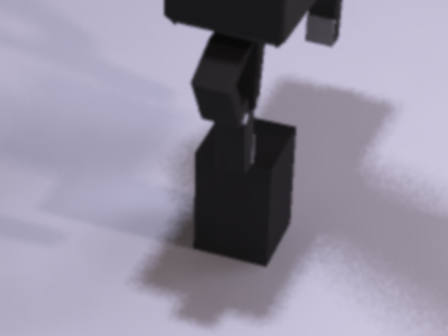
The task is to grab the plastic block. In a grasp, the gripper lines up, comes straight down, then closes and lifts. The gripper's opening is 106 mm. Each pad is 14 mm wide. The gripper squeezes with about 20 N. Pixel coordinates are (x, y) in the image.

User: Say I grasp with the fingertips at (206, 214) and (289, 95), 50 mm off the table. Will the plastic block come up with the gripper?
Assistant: Yes
